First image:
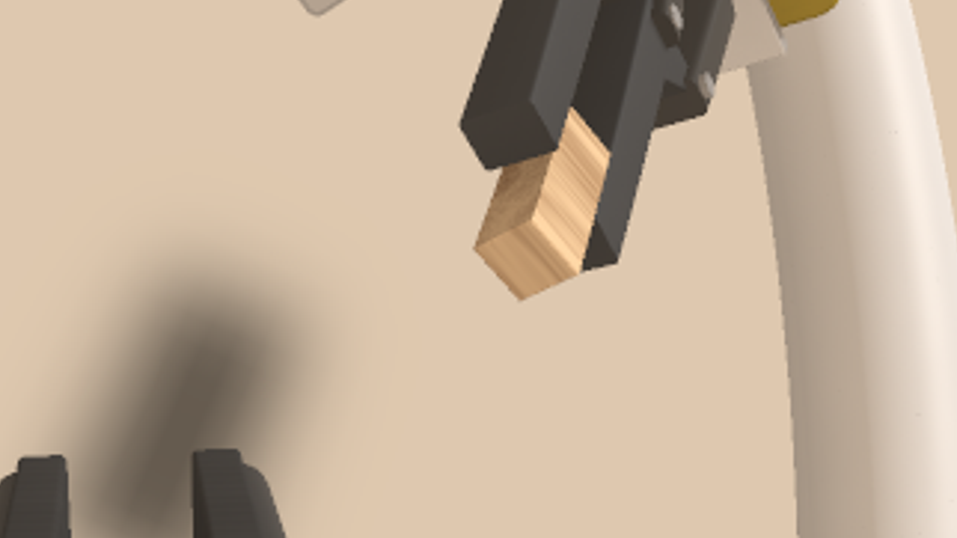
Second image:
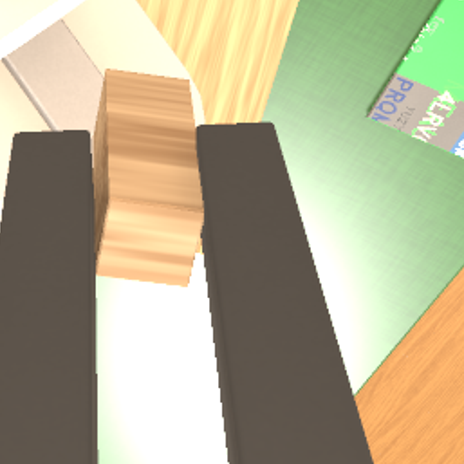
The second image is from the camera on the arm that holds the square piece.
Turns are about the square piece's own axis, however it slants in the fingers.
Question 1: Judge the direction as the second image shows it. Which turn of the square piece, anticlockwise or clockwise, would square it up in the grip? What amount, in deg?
12° anticlockwise
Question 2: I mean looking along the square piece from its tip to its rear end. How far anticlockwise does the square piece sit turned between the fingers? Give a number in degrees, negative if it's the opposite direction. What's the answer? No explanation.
12
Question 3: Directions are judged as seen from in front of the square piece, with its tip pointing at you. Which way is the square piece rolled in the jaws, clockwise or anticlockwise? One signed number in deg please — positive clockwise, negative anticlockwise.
-12
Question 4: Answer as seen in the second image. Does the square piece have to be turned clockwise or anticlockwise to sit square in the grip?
anticlockwise
